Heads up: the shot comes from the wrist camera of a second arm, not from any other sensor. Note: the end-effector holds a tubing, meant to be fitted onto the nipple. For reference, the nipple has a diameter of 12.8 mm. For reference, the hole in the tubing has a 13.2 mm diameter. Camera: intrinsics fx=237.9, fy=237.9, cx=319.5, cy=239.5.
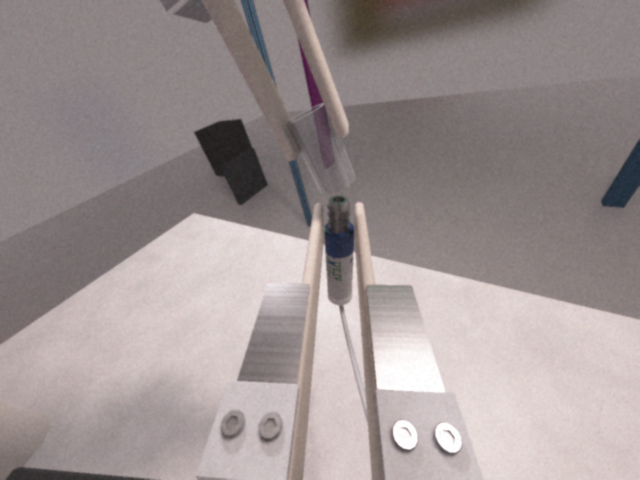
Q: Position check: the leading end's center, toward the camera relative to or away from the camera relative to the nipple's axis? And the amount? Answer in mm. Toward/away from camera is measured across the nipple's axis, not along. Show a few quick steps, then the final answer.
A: Leading end at (337, 184), nipple at (338, 199)
Gap along the axis ≈ 10.5 mm
Pushed straight on, it lands at (337, 203)
Its miss has a component of 4.0 px toward the camera
Scale that way ≈ 0.94 px/mm
Offset = 4.0 / 0.94 = 4.3 mm
=> toward, 4.3 mm
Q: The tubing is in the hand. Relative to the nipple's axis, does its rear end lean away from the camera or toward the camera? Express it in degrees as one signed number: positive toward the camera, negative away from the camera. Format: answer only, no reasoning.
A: -2
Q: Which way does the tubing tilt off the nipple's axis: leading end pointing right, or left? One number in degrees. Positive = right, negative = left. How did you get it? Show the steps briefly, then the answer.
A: Leading end at (337, 184)
30 mm back along its center line: (310, 122)
If it were straight, that would be at (336, 115)
The difference has a component of 27.0 px left
At about 2.41 px/mm, that's 27.0 / 2.41 = 11.2 mm
Its rear end leans asin(11.2 / 30) = 22° that way, so its leading end points right
=> 22
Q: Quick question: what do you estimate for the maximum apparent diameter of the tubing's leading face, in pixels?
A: 39 px
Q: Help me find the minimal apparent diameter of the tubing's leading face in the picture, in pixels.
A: 14 px
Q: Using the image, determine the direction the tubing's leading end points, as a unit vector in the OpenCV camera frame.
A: [0.42, 0.75, 0.51]
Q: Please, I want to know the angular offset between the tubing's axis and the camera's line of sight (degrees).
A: 69 degrees
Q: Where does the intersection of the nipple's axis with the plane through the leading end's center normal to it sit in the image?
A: (338, 180)
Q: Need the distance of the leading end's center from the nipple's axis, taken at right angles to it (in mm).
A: 4.3 mm
